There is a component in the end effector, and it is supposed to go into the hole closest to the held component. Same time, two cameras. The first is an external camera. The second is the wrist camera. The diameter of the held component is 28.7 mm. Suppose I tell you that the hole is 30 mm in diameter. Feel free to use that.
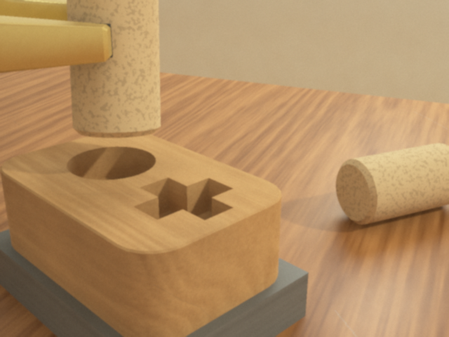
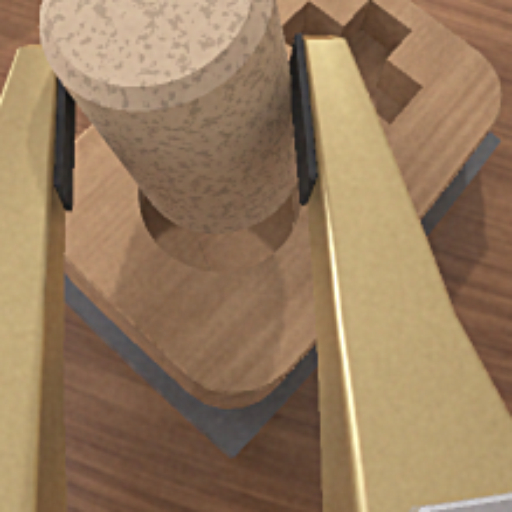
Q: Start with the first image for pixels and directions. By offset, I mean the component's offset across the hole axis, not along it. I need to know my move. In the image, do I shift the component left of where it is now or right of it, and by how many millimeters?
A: Left of it, 2.6 mm
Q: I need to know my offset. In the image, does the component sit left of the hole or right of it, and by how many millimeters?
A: Right of it, 2.6 mm
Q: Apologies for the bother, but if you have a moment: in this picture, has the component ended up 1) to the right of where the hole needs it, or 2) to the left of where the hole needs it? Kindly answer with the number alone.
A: 1
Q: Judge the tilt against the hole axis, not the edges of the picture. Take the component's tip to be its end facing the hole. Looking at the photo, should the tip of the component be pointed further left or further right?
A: It should be pointed further right.
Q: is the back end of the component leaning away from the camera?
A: yes
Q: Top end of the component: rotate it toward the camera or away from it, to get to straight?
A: Toward
